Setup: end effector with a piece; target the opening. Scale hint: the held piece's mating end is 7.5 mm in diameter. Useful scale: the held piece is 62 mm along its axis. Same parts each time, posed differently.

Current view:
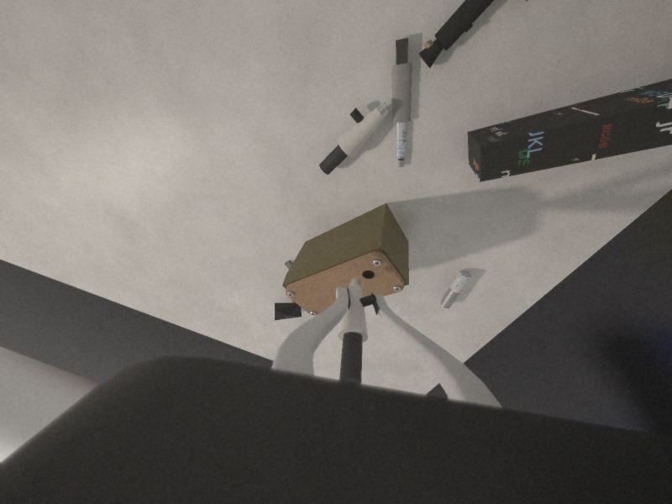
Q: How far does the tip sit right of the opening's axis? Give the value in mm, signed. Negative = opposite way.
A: -8.0
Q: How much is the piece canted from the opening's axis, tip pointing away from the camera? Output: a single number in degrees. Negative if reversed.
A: 0
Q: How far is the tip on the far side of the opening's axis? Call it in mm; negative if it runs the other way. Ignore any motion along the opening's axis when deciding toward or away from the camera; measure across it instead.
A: -5.0
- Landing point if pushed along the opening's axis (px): [357, 268]
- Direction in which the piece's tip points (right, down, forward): [0.10, -0.69, 0.72]

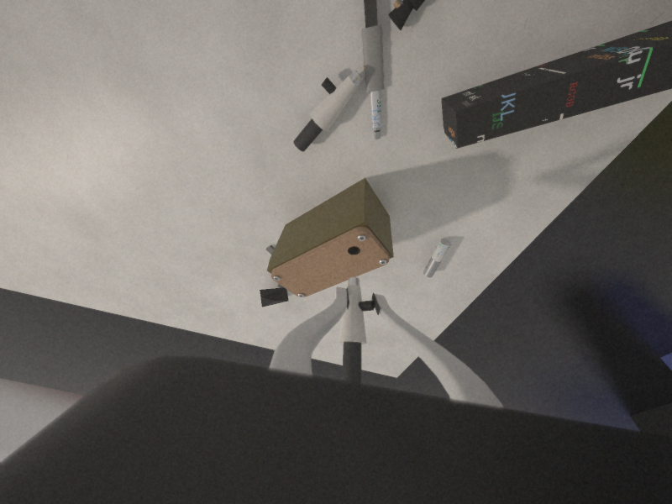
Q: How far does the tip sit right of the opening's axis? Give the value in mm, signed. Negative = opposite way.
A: -0.6
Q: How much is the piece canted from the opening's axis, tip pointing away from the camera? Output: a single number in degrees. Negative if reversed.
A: -18
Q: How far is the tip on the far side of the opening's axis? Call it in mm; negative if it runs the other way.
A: 2.3
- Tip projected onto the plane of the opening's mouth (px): [353, 253]
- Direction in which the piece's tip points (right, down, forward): [0.05, -0.91, 0.42]

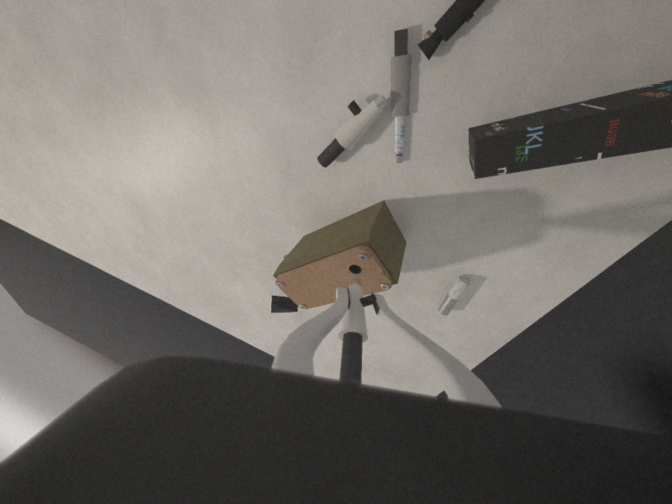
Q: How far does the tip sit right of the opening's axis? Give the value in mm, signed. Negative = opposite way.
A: 2.5
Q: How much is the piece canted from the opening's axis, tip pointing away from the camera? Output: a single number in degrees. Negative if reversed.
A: 0
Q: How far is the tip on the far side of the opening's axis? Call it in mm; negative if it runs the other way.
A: 0.6
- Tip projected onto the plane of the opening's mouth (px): [358, 271]
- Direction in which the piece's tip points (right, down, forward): [0.10, -0.69, 0.72]

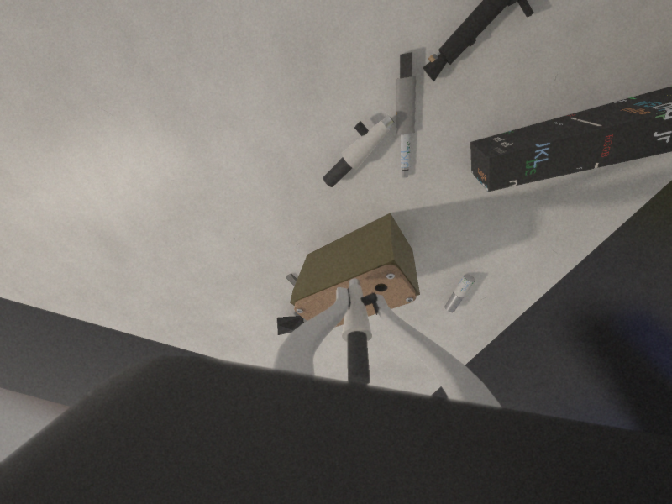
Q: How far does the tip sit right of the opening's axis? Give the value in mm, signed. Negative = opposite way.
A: -17.6
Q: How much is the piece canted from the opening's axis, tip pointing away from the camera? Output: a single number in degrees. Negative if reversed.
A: 1
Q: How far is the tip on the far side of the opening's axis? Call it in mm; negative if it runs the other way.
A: -12.1
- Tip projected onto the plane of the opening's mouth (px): [354, 276]
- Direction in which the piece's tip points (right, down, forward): [0.02, -0.67, 0.74]

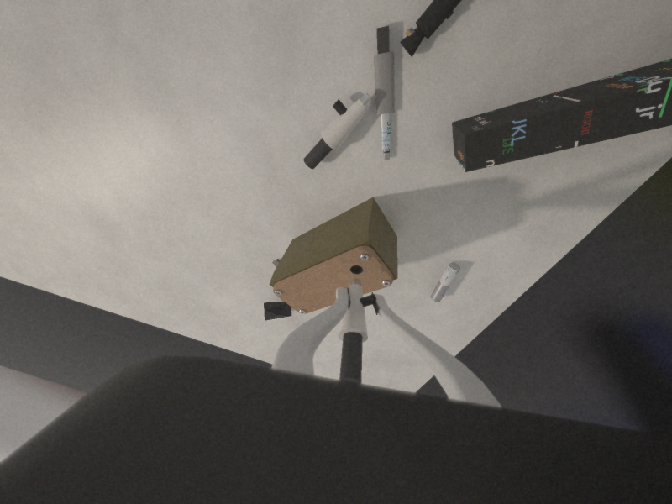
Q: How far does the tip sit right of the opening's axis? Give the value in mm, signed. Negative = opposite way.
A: 0.0
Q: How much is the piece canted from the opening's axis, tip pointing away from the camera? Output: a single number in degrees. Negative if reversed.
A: 0
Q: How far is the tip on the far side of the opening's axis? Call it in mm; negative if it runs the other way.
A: 0.0
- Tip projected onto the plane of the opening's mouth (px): [356, 269]
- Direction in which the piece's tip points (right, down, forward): [0.10, -0.69, 0.72]
